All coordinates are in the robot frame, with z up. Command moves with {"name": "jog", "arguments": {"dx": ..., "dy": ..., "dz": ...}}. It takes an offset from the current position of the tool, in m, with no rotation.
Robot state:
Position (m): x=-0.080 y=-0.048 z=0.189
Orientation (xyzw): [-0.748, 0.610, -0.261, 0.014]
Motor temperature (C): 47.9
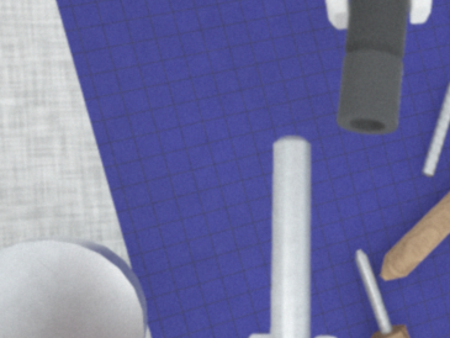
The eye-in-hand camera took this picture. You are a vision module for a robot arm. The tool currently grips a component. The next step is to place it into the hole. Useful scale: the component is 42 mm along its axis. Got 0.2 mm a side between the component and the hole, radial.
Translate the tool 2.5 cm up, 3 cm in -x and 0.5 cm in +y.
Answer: {"name": "jog", "arguments": {"dx": -0.030, "dy": 0.005, "dz": 0.025}}
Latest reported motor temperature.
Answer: 47.9 C
